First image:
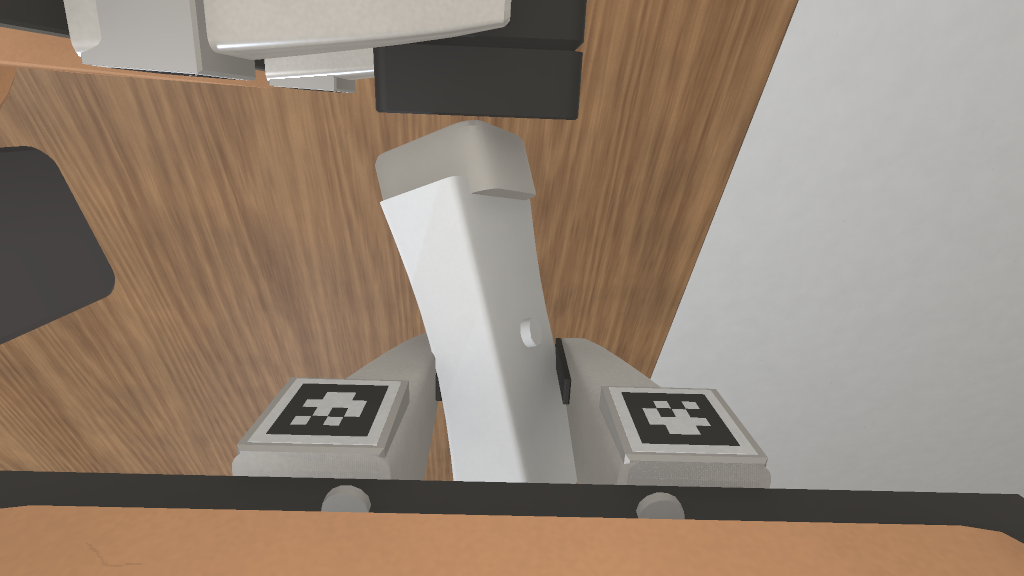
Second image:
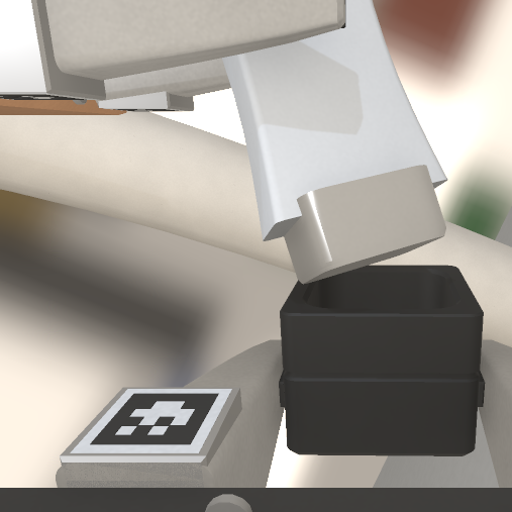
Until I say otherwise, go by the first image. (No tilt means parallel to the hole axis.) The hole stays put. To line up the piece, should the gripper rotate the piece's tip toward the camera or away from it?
Rotate the tip 20° toward the camera.

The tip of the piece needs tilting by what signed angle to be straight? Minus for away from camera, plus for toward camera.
+20°

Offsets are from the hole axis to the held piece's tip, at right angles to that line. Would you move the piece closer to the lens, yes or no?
No

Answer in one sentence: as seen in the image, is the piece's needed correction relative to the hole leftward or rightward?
Its needed correction is rightward.

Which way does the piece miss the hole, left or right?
left

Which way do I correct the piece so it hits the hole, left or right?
right

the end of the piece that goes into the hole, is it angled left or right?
left

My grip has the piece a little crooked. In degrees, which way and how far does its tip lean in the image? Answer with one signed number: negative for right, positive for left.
14°
